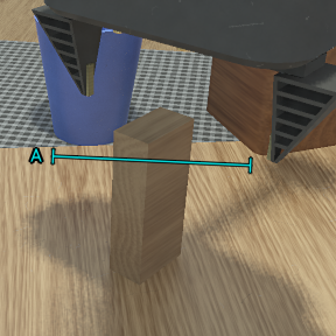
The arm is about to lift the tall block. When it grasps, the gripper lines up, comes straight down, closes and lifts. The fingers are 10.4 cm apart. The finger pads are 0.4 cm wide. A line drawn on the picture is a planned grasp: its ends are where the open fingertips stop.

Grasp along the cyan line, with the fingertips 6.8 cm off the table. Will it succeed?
Yes
